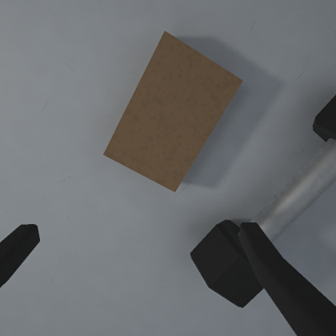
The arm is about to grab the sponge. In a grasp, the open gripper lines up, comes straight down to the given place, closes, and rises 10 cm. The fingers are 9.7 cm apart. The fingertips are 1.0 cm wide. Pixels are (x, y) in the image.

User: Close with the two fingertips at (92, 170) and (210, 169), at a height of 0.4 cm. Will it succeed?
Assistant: No
